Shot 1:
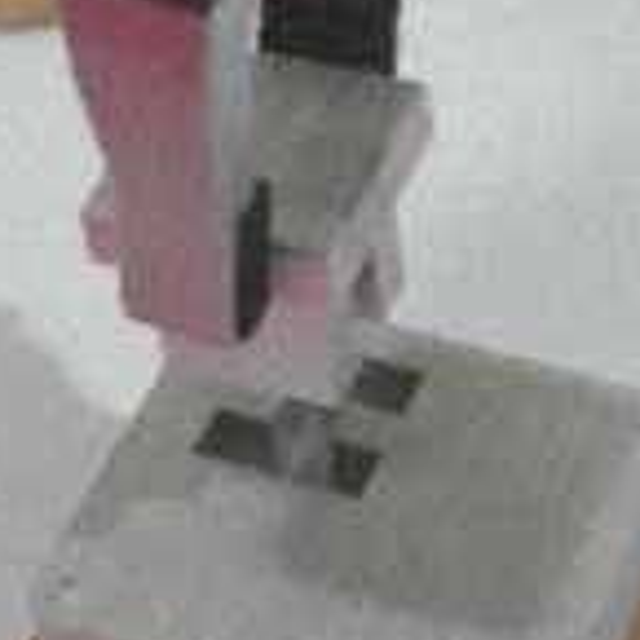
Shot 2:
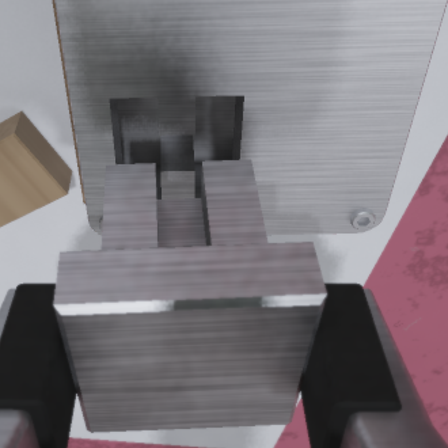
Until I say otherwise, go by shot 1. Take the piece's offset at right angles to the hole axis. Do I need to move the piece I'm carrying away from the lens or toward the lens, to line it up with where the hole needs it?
I need to move it toward the lens.
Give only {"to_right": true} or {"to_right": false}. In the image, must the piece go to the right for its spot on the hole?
{"to_right": true}
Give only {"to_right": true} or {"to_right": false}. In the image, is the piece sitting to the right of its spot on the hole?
{"to_right": false}
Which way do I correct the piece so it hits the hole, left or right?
right
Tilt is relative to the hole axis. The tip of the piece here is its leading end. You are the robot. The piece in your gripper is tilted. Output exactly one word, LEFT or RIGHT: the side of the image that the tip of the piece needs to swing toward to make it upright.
LEFT
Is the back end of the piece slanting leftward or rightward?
It slants leftward.
